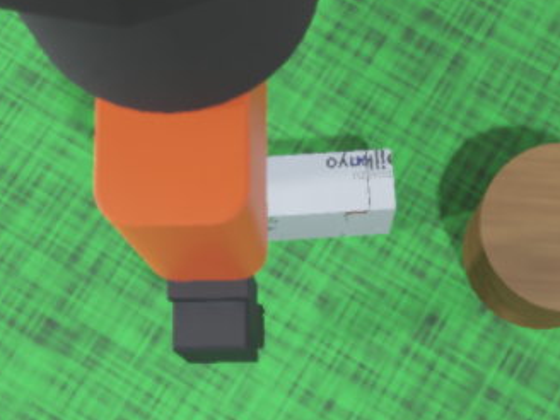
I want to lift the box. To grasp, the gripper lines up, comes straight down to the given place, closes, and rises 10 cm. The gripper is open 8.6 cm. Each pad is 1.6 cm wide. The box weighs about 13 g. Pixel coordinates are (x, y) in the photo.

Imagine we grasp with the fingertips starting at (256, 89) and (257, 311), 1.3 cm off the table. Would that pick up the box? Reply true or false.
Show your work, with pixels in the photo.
Way in: clear.
The fingers overlap it by 2.7 cm from their tips.
Width at the pads: 2.1 cm
Once gripped, the pads press on it head-on.
Weight: about 13 g
Center of mass: (307, 198), 1.9 cm horizontally from the middle of where it's gripped
The pads can hold that.
Answer: true
